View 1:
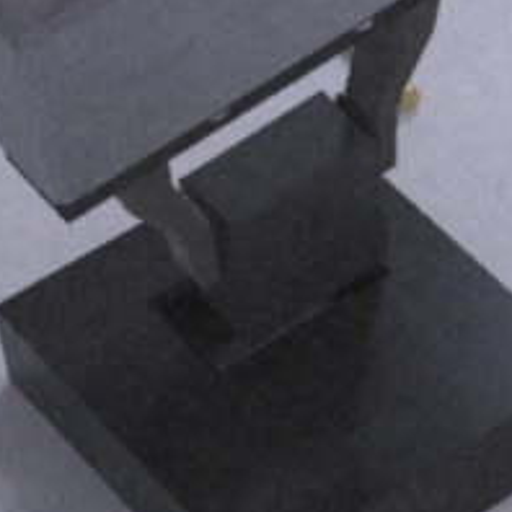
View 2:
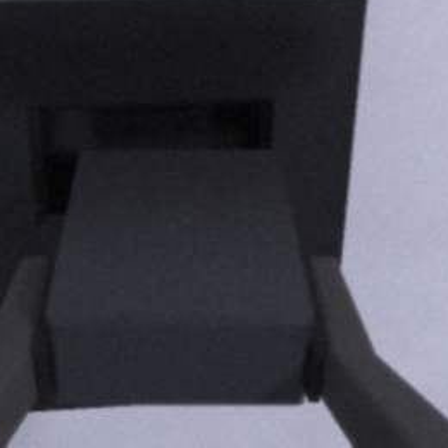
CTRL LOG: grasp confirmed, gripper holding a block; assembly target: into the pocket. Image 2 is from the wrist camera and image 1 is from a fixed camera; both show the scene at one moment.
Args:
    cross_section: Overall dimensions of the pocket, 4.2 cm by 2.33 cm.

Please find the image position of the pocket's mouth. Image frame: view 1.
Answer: (268, 286)
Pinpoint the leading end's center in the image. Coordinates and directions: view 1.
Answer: (295, 278)
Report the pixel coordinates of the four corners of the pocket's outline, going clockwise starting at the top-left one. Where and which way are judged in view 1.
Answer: (156, 302), (314, 210), (379, 270), (219, 366)
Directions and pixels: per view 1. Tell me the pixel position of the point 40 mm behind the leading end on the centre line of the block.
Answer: (276, 159)
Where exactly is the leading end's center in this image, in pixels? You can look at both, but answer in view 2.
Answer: (179, 185)
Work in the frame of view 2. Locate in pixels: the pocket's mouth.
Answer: (152, 165)
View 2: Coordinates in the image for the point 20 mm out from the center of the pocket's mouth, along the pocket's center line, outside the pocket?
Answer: (157, 230)
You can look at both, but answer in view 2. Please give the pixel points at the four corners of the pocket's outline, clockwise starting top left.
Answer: (37, 115), (263, 107), (258, 211), (46, 221)
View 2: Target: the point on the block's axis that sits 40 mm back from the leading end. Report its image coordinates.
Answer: (179, 361)
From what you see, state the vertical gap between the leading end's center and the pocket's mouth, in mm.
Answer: 1.9 mm
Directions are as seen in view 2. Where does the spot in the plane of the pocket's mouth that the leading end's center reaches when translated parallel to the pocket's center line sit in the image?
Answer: (178, 180)
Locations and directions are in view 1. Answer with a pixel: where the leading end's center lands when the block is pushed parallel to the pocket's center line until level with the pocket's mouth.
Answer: (296, 285)
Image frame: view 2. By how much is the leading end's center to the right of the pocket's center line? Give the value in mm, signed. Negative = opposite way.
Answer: 4.6
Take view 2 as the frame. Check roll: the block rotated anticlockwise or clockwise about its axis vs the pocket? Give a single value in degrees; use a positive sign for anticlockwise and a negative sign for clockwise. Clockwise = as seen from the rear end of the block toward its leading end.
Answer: 0
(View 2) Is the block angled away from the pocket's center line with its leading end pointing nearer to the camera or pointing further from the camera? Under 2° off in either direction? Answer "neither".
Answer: nearer
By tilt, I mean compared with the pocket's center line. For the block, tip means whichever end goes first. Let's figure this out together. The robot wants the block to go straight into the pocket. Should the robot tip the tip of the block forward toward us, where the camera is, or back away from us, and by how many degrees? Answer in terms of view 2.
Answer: Back away from us, 4 degrees.
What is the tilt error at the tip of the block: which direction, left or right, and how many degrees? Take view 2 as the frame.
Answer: Right, 4°
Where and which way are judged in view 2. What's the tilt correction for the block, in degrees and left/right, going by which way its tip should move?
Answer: 4° left
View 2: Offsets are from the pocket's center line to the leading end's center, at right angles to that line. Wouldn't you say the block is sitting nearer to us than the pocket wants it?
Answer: No
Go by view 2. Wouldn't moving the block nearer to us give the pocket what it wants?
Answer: Yes
